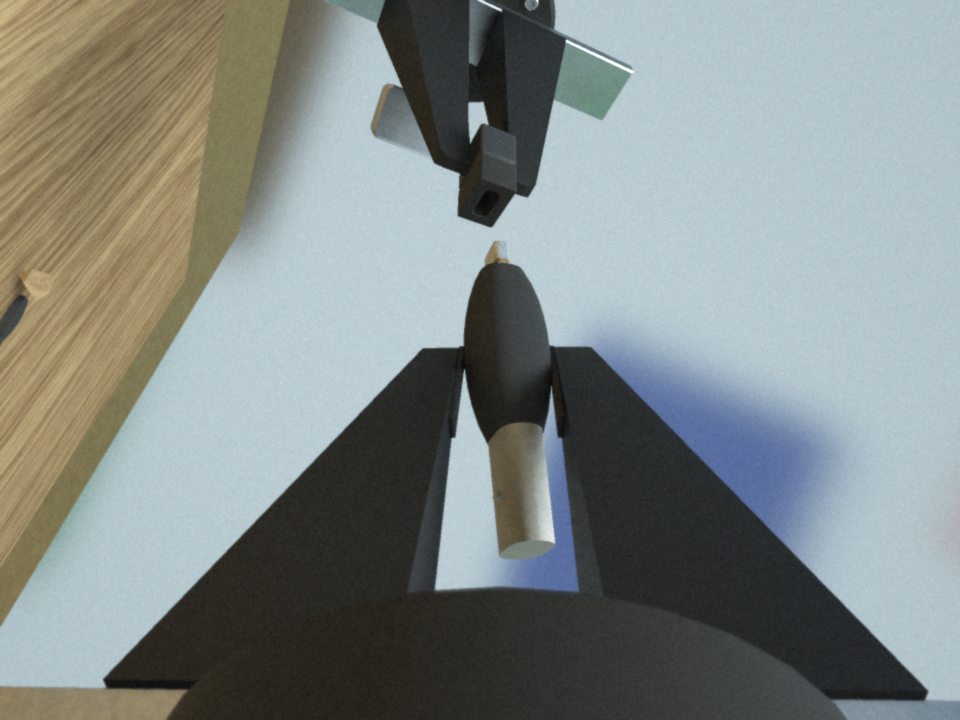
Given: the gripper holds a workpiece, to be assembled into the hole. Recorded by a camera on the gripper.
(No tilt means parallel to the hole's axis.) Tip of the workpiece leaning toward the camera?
Yes
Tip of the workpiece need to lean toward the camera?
No
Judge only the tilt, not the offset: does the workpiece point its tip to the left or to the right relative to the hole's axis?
left
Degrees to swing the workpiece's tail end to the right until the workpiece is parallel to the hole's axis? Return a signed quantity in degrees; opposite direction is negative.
-5
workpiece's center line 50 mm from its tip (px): [514, 436]
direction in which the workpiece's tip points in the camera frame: [-0.07, -0.86, 0.51]
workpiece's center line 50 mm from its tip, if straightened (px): [494, 433]
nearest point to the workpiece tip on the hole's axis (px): [485, 269]
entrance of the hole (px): [486, 204]
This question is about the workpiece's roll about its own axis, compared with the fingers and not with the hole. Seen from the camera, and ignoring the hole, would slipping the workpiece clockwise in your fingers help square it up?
No
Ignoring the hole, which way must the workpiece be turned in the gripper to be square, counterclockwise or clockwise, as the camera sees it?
It must be turned counterclockwise in the gripper.
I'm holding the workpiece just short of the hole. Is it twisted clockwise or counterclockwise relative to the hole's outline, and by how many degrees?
Counterclockwise, 6 degrees.
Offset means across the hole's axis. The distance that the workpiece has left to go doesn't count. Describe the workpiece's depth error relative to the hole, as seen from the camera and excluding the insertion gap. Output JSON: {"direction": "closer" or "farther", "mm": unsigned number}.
{"direction": "closer", "mm": 7}
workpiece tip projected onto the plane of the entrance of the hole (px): [495, 185]
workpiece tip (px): [495, 251]
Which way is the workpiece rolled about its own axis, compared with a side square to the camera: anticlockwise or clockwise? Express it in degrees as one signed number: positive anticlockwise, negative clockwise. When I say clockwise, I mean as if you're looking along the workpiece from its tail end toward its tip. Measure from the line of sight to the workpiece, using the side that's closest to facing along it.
-24
